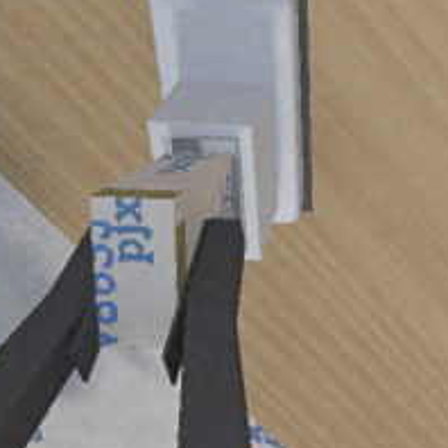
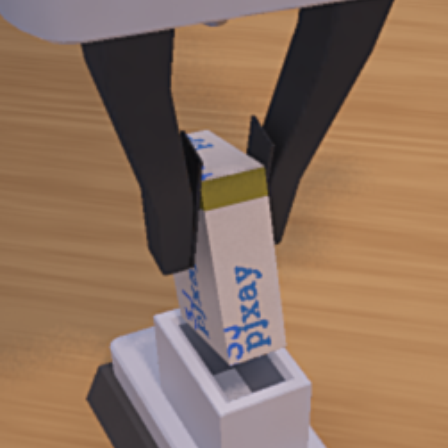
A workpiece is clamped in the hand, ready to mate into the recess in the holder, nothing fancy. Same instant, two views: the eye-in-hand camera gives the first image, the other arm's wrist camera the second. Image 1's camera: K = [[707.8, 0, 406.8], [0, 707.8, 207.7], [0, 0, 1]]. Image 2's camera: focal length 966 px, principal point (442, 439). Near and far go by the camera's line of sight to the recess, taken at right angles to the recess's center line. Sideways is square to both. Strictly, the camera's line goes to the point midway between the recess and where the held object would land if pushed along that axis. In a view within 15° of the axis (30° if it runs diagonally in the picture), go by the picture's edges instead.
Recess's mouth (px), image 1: (207, 195)
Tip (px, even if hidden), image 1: (201, 211)
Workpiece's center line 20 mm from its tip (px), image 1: (176, 235)
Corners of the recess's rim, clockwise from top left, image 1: (168, 140), (233, 143), (242, 245), (182, 243)
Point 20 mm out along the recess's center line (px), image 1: (185, 239)
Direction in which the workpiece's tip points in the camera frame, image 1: [-0.02, -0.25, 0.97]
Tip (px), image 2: (232, 332)
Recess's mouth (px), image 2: (231, 348)
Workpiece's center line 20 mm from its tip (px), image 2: (220, 258)
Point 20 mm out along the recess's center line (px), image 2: (229, 287)
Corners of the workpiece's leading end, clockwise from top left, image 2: (183, 318), (234, 303), (284, 347), (231, 365)
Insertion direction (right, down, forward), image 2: [-0.14, 0.64, 0.75]
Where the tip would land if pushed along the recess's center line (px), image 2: (233, 350)
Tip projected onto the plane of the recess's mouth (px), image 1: (207, 198)
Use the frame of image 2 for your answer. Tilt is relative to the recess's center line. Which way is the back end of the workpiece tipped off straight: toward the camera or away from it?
The back end is tipped away from the camera.
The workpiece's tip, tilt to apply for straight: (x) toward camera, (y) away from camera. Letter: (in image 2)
y
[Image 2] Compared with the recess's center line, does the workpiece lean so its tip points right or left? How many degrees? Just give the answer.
Right, 6 degrees
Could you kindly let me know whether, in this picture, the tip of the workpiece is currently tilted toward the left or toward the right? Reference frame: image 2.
The tip is tilted toward the right.
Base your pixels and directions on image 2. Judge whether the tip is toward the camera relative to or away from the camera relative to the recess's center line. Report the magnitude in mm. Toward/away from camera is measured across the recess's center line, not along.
Toward, 0.9 mm
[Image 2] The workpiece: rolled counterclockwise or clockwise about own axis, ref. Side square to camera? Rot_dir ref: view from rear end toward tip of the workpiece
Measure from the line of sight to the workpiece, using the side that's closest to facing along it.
Counterclockwise
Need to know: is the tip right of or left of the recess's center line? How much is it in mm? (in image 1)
Right, 0.5 mm
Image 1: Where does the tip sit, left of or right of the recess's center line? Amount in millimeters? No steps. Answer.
Right, 0.5 mm
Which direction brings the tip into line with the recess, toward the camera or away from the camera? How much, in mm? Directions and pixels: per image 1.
Toward, 0.9 mm
